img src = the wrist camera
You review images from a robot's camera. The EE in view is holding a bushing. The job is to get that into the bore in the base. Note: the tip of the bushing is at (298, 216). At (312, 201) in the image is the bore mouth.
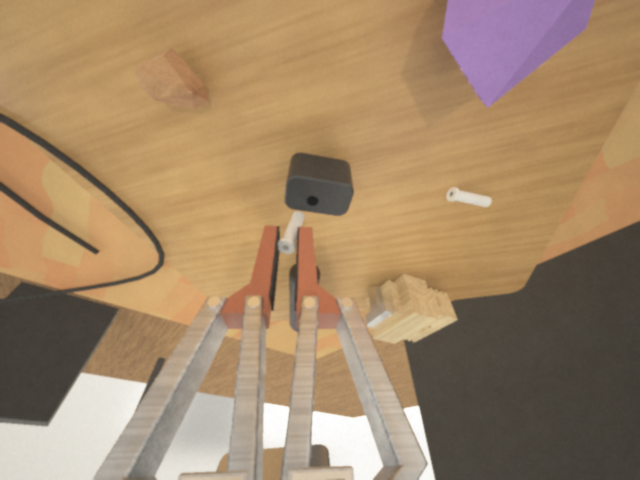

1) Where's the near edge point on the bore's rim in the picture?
(313, 196)
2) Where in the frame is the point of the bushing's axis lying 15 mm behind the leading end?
(292, 232)
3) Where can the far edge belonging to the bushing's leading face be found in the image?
(298, 220)
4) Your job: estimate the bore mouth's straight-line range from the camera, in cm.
14.3 cm
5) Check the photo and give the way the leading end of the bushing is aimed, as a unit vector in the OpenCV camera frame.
[0.18, -0.66, 0.73]
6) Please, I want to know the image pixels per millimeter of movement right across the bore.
1.8
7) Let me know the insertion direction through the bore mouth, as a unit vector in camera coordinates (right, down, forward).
[0.01, -0.72, 0.69]
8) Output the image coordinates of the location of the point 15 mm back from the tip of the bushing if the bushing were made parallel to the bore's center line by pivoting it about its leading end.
(296, 234)
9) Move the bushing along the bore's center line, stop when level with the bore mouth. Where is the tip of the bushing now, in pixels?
(299, 213)
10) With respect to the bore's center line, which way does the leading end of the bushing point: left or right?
right
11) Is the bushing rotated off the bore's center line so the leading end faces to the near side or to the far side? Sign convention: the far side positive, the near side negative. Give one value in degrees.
3
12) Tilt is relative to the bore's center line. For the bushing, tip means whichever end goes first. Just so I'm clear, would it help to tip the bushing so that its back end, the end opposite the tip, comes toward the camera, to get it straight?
No
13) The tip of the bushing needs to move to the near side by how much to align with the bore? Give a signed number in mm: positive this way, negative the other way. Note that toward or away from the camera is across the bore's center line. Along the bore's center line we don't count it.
9.9
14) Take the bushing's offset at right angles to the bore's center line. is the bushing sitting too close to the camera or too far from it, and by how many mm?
too far from the camera, 9.9 mm
